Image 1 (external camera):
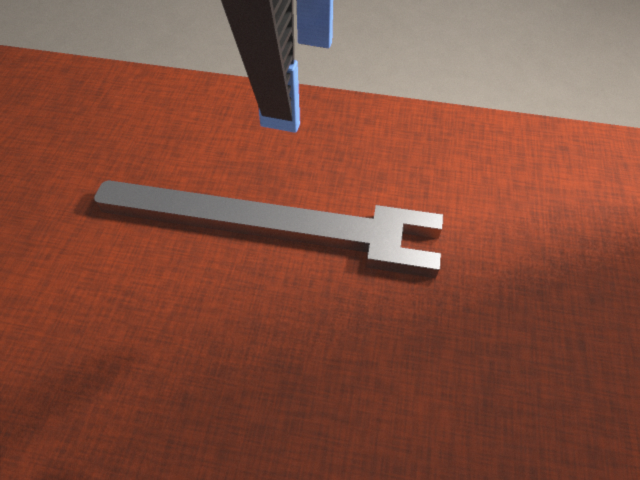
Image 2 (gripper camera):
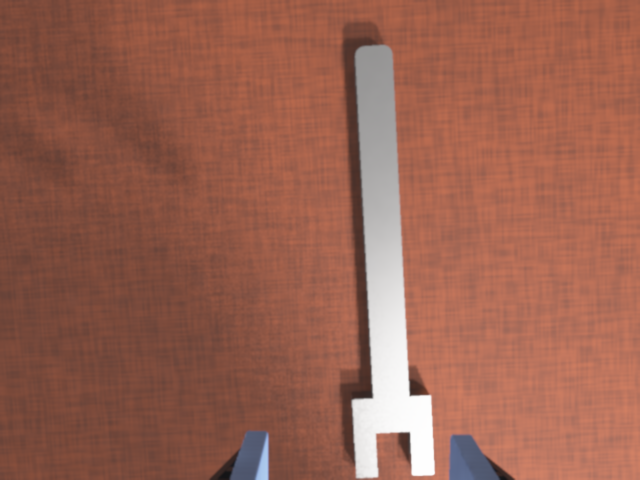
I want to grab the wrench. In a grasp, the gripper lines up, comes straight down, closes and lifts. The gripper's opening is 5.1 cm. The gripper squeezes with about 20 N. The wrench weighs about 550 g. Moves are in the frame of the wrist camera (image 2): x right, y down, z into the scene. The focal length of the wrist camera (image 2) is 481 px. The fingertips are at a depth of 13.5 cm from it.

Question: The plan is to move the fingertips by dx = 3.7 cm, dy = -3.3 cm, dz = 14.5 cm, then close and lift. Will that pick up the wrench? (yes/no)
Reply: yes

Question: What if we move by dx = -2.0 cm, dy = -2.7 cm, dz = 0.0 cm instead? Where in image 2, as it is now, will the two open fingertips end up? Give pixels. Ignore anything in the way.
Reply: (195, 362) and (376, 365)

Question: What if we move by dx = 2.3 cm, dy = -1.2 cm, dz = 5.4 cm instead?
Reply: (340, 364) and (470, 366)

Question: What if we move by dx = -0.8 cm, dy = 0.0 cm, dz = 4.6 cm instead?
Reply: (260, 402) and (395, 404)

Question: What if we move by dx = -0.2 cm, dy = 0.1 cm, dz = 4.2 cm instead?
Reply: (275, 408) and (413, 410)
